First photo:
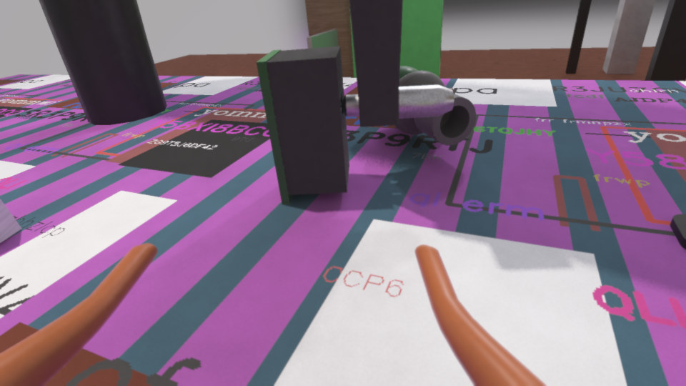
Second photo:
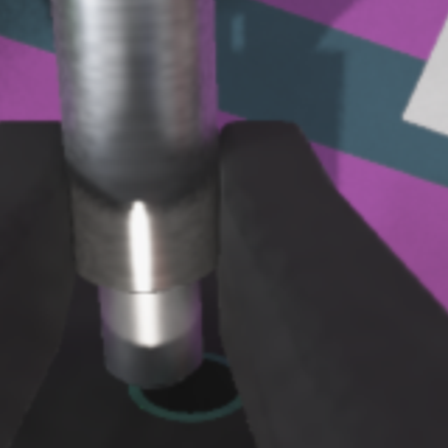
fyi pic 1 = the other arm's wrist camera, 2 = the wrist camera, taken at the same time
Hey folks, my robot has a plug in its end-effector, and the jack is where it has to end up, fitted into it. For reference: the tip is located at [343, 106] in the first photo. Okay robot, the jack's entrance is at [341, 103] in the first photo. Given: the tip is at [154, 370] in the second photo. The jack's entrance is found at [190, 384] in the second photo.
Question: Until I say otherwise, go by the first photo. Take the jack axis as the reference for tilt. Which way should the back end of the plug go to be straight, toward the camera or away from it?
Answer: Toward the camera, by 3°.
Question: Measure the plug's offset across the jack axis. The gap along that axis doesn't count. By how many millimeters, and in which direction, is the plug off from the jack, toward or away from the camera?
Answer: 4.5 mm away from the camera
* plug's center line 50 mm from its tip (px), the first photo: [441, 100]
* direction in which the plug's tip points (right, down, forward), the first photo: [-1.00, 0.05, 0.04]
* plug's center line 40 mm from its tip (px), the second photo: [133, 17]
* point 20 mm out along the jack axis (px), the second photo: [190, 218]
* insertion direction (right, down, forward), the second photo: [0.00, 0.93, 0.37]
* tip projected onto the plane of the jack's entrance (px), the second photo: [154, 373]
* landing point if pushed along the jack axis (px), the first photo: [342, 106]
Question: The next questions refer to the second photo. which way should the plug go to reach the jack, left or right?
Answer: right
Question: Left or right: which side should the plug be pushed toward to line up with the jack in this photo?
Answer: right
